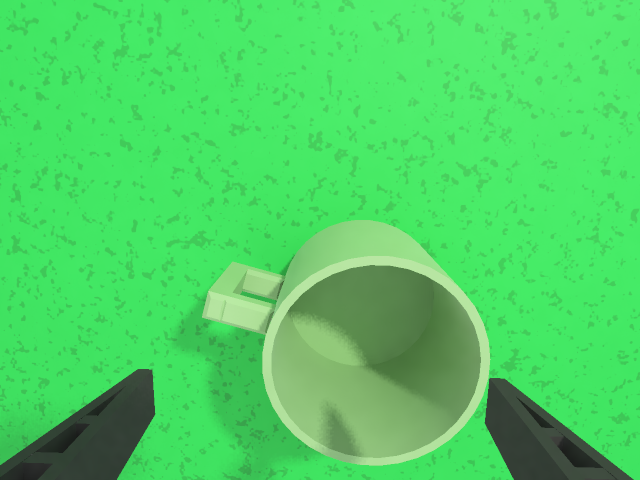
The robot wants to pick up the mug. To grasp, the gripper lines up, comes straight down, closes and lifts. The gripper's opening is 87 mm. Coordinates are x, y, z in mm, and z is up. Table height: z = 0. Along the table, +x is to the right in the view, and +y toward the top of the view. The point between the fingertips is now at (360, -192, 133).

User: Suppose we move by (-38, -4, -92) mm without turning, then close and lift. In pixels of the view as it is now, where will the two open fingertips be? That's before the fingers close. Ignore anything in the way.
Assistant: (149, 293) and (335, 297)

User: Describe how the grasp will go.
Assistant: It's held firmly, and lifts cleanly.
